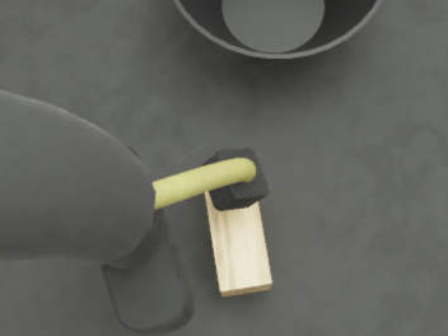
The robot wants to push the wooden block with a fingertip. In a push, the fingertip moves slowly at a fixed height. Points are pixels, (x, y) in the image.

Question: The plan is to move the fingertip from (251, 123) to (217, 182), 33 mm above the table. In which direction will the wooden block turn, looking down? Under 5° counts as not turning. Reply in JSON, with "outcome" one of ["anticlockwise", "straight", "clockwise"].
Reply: {"outcome": "anticlockwise"}
